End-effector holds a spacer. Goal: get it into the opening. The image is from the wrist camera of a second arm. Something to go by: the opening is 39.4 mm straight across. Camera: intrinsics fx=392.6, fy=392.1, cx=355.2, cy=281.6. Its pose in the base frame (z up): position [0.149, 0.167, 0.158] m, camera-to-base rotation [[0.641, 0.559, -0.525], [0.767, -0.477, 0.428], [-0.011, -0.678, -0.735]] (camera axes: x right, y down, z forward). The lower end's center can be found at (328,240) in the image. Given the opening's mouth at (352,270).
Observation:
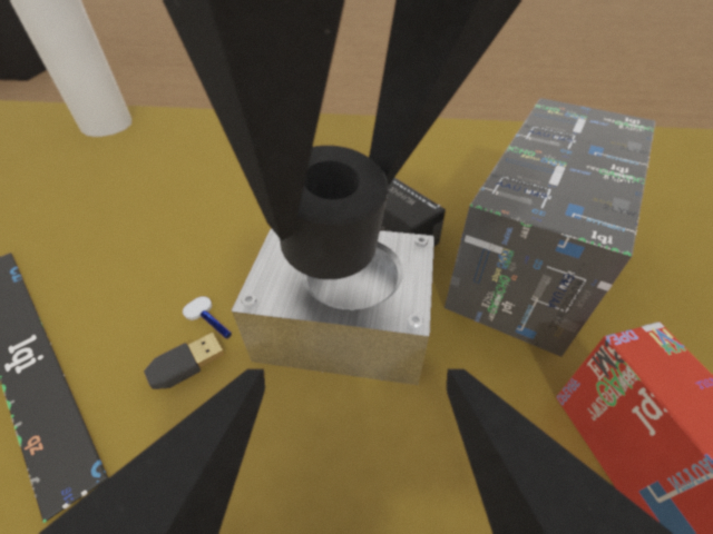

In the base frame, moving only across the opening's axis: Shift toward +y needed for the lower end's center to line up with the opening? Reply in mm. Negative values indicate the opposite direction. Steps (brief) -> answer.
Move to the right ≈ 9.2 mm, along [0.59, 0.81, 0.00]
Move away from the viewer ≈ -2.7 mm, along [-0.81, 0.59, 0.00]
y: 9.2 × 0.81 + -2.7 × 0.59 = 5.9 mm
Answer: 5.9
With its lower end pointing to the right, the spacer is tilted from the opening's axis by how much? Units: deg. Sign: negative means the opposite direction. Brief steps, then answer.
Lower end at (328,240)
30 mm back along its center line: (331,183)
If it were straight, that would be at (323,175)
The difference has a component of 7.8 px to the right
At about 2.91 px/mm, that's 7.8 / 2.91 = 2.7 mm
Its tail end leans asin(2.7 / 30) = 5° that way, so its lower end points to the left
Answer: -5
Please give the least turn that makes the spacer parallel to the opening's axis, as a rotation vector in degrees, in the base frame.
[-1, -10, 0]
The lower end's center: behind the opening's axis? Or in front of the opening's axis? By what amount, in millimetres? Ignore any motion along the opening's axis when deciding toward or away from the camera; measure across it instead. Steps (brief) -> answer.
Lower end at (328,240), opening at (352,270)
Gap along the axis ≈ 15.2 mm
Pushed straight in, it lands at (330,266)
Its miss has a component of 4.5 px away from the viewer
Scale that way ≈ 1.65 px/mm
Offset = 4.5 / 1.65 = 2.7 mm
Answer: Behind, 2.7 mm
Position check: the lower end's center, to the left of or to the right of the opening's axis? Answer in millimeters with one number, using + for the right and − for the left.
-9.2
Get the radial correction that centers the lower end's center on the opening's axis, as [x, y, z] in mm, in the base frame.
[7.6, 5.8, 0.0]
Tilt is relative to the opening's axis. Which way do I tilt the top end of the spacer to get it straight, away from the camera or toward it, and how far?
Away from the camera, 9 degrees
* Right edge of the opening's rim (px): (398,267)
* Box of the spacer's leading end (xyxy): [280, 205, 376, 279]
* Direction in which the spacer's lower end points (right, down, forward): [-0.09, 0.56, 0.82]
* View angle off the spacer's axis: 40 degrees
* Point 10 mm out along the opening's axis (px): (352,252)
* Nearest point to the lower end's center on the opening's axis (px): (351,243)
